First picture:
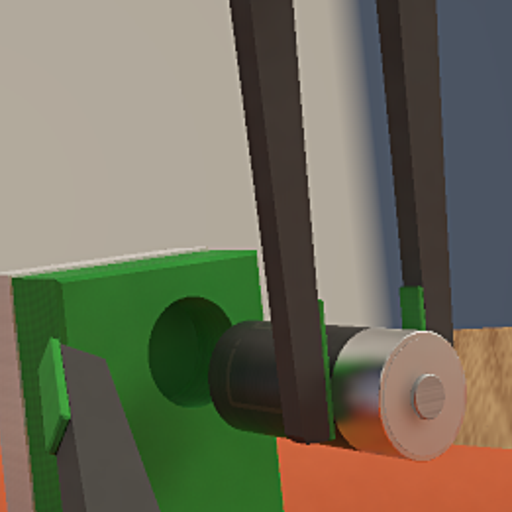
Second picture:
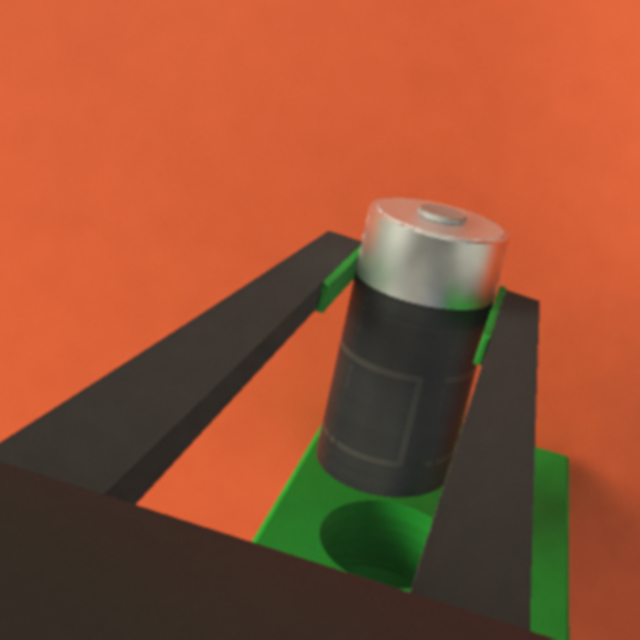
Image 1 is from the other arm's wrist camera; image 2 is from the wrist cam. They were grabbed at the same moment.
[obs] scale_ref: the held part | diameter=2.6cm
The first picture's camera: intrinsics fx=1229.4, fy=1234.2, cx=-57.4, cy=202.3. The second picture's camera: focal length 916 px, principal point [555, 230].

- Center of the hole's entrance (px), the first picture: [193, 352]
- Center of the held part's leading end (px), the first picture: [249, 375]
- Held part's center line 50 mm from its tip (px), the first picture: [425, 396]
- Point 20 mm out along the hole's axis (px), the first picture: [248, 357]
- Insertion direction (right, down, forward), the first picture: [-0.44, 0.05, 0.89]
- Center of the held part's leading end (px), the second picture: [383, 461]
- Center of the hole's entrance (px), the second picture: [390, 541]
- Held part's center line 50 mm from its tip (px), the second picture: [441, 218]
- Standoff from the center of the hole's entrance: 12.7 mm
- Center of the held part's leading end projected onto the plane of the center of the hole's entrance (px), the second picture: [367, 517]
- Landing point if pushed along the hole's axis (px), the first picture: [214, 371]
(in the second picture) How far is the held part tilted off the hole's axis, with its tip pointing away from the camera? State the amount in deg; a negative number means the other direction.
-1
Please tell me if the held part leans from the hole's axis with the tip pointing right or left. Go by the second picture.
Right
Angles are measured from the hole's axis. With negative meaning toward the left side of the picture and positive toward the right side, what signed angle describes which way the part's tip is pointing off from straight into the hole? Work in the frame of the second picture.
+3°
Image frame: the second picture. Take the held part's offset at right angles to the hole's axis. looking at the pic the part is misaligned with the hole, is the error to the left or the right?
to the left
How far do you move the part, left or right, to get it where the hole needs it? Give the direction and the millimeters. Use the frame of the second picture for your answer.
5.6 mm right
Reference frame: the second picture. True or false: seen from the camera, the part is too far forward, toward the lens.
False
